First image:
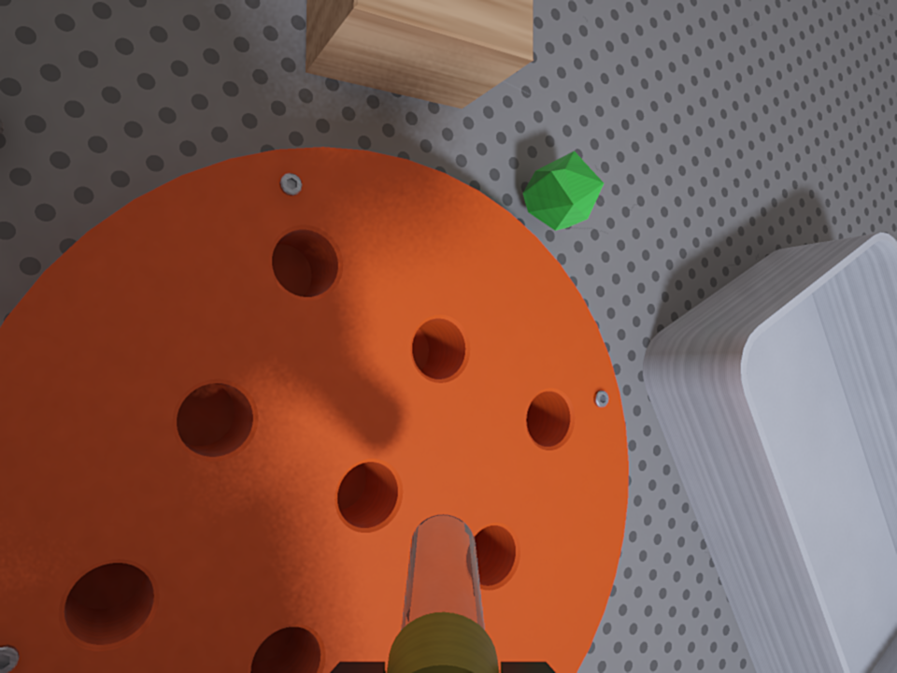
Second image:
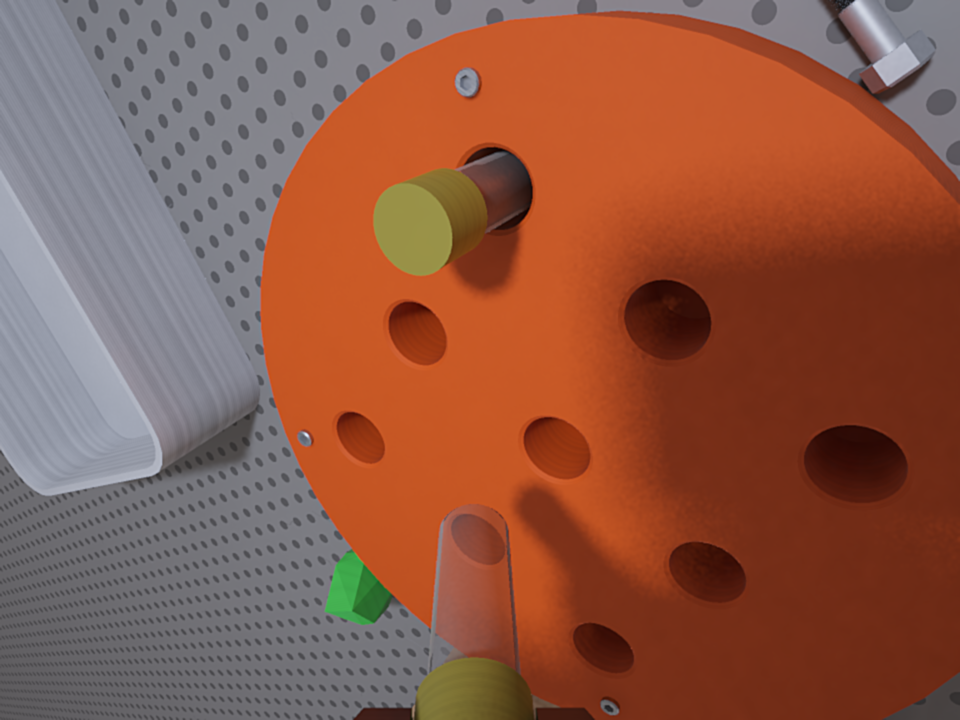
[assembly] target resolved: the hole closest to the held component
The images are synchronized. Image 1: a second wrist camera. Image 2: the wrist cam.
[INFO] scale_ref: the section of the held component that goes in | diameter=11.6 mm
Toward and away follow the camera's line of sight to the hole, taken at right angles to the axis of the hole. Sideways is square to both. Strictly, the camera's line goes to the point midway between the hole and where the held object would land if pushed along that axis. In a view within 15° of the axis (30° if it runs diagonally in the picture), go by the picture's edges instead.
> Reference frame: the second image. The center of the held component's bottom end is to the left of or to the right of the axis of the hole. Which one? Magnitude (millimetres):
2.6 mm left
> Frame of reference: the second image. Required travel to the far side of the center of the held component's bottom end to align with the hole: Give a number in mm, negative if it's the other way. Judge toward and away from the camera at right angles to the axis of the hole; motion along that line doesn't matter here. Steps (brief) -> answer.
The second image: leading end at (474, 530), hole at (554, 450)
The first image: leading end at (442, 542), hole at (369, 495)
Let g be the gap along the axis, d the offset away from the second image's camera, and s the offset to the right in the second image
s ≈ -2.6 mm
In the second image it looks 18.8 mm out along the axis: 0.65 g + 0.76 d + 0.01 s = 18.8
In the first image it looks 2.1 mm across the axis (down is positive): -1.0 d + 0.02 s = 2.1
Solving: g = 31.5 mm, d = -2.2 mm
Answer: 2.2
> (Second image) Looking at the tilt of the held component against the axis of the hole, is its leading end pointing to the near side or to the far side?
far side
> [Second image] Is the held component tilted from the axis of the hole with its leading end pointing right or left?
left
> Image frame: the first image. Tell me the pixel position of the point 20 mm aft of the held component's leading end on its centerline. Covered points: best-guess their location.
(442, 600)
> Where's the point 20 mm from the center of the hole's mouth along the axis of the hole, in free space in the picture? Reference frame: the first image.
(409, 513)
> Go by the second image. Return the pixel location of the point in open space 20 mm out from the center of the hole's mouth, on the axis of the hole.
(510, 508)
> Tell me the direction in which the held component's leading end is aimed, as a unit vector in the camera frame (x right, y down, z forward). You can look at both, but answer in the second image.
[0.00, -0.34, 0.94]
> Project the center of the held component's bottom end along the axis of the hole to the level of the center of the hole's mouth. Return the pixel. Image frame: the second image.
(549, 436)
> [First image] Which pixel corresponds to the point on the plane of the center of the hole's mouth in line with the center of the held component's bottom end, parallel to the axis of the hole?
(375, 508)
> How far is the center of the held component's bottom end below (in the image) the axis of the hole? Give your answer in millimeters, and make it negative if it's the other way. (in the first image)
2.0
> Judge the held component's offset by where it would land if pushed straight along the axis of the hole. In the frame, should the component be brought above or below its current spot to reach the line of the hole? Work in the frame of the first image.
Above
